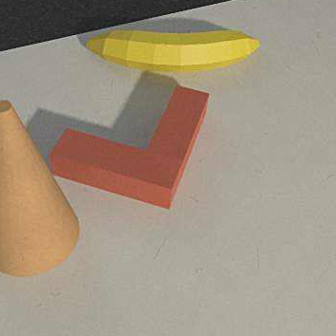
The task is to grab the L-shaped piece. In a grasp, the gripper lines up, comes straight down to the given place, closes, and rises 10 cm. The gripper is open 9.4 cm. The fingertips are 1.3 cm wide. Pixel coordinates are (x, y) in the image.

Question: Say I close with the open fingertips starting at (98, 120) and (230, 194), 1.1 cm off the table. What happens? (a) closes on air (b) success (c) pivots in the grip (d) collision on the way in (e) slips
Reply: b
